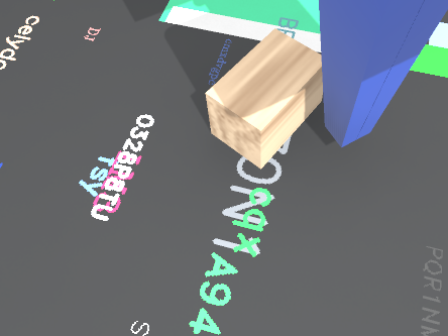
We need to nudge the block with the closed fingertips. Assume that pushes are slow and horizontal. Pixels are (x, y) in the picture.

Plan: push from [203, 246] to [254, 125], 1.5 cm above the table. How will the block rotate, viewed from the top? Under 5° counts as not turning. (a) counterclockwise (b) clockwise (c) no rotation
c
